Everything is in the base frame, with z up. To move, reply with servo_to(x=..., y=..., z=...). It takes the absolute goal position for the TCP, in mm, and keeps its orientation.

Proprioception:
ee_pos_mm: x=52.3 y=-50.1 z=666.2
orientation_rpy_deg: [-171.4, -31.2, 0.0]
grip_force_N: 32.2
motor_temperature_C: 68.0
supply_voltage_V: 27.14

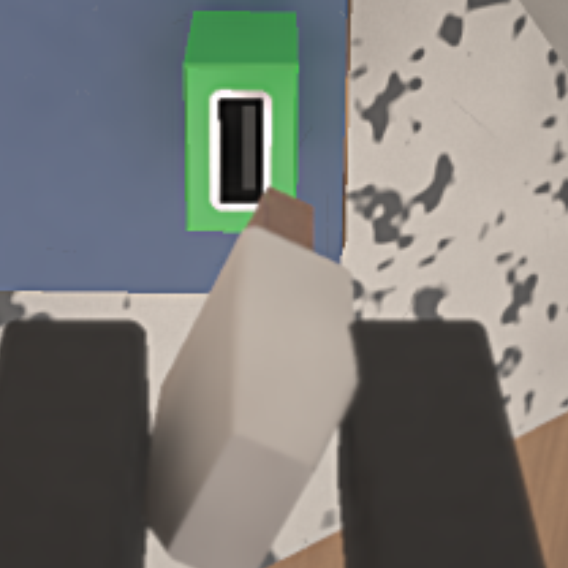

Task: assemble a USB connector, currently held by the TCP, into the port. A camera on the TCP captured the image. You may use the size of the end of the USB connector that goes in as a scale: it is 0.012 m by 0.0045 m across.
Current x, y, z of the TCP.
x=52.3 y=-50.1 z=666.2
